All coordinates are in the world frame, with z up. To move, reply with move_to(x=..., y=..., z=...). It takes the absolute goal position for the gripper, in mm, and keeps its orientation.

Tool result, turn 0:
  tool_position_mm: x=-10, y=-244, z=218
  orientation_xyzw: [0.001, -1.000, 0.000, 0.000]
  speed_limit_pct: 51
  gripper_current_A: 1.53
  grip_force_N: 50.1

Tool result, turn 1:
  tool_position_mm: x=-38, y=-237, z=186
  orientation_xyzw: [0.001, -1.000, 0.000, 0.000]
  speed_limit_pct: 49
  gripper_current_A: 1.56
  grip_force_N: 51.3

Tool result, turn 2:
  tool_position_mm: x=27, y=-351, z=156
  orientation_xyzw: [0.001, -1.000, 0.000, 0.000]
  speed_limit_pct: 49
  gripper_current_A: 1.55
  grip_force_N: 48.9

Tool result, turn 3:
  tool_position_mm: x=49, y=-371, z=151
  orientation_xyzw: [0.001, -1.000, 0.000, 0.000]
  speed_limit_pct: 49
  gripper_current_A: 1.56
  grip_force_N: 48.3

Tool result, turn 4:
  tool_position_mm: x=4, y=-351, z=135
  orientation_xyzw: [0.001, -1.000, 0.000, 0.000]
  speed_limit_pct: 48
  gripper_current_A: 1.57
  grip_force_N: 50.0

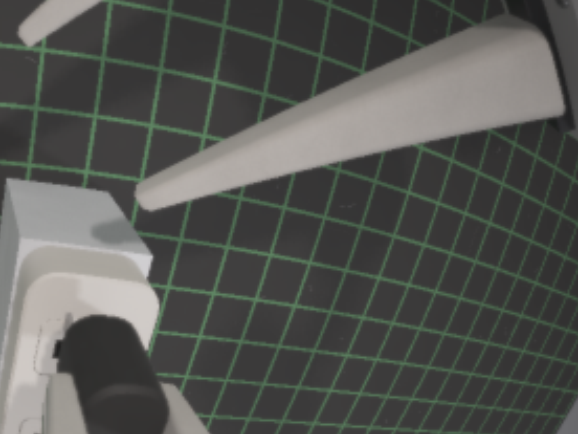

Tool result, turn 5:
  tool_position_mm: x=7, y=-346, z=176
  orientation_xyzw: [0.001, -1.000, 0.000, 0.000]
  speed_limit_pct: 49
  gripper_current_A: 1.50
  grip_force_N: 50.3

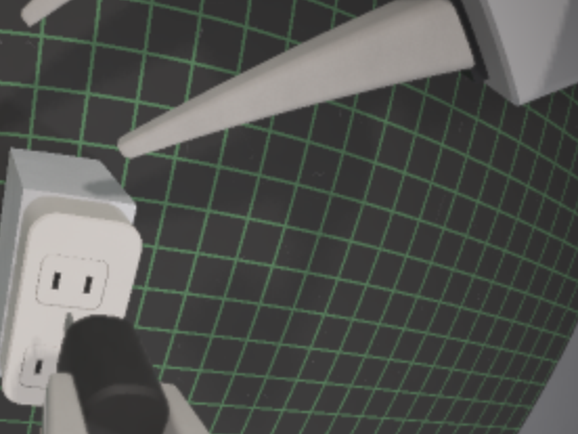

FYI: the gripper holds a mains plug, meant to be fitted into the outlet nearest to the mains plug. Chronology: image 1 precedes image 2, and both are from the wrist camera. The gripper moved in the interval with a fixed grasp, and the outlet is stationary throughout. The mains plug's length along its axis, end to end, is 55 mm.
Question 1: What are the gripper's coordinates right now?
x=7, y=-346, z=176
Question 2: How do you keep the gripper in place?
move_to(x=7, y=-346, z=176)
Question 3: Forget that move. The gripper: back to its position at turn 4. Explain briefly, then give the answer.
Now at x=7, y=-346, z=176
Move by x=-3, y=-5, z=-41
x: 7 - 3 = 4
y: -346 - 5 = -351
z: 176 - 41 = 135
=> move_to(x=4, y=-351, z=135)
